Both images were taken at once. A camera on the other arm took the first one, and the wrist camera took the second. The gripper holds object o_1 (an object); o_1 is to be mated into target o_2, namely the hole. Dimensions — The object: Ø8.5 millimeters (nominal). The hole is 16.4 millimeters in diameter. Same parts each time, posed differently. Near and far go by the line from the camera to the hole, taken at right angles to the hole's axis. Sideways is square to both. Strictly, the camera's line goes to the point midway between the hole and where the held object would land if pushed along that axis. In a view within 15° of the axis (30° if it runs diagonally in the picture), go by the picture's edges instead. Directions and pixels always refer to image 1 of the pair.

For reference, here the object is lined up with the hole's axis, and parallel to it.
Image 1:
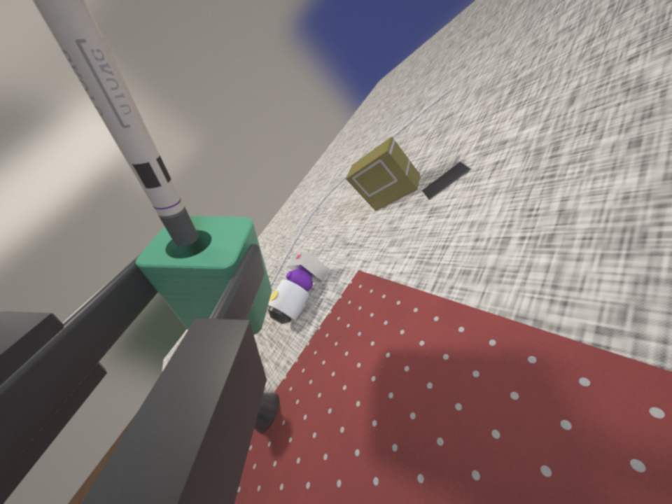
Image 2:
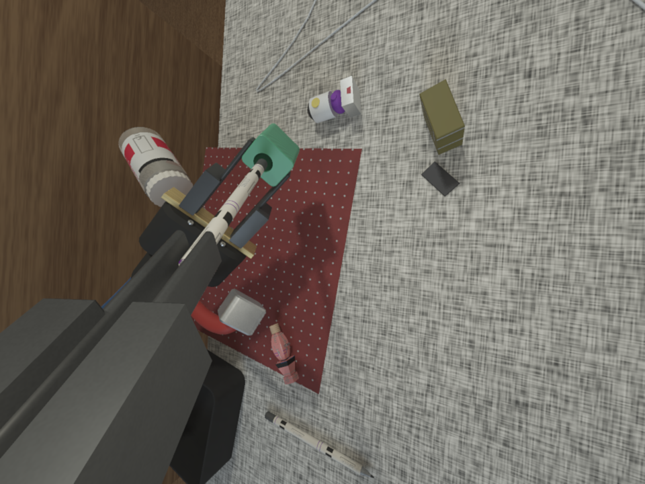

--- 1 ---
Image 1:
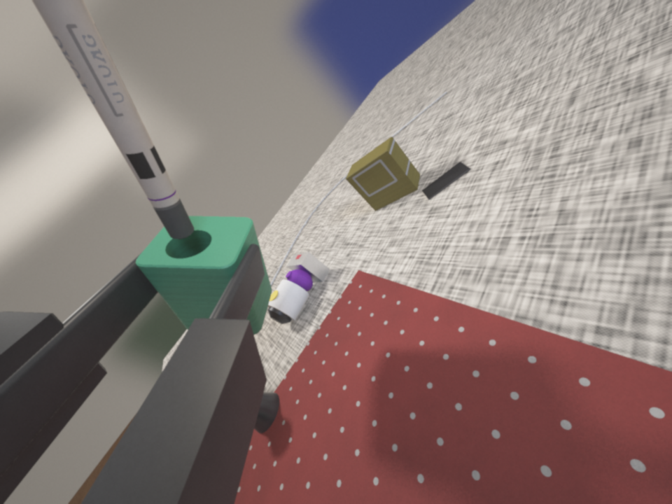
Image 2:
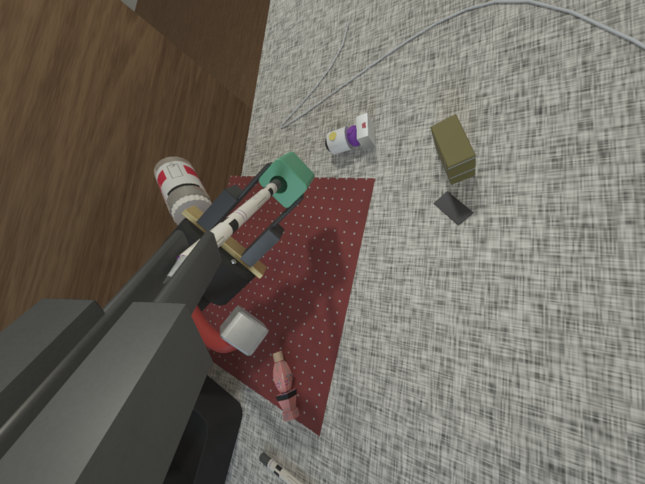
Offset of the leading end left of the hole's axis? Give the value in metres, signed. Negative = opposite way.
0.0002

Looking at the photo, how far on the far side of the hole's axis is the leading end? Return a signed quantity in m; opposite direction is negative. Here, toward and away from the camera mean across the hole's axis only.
0.0019

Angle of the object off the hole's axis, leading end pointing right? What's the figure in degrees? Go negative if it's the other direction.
0.0
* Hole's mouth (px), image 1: (189, 243)
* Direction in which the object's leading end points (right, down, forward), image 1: [0.00, 0.73, 0.69]
